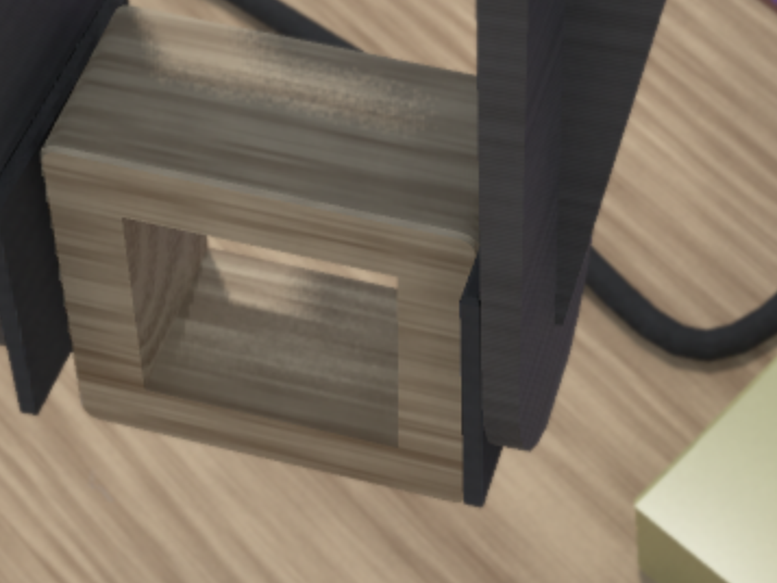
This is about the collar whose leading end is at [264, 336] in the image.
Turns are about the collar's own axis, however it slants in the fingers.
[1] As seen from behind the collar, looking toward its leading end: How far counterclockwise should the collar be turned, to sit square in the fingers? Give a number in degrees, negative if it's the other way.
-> -3
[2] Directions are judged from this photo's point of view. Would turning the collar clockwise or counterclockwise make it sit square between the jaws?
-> counterclockwise
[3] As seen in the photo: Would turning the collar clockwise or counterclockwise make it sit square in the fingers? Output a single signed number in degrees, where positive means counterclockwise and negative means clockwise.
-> +3
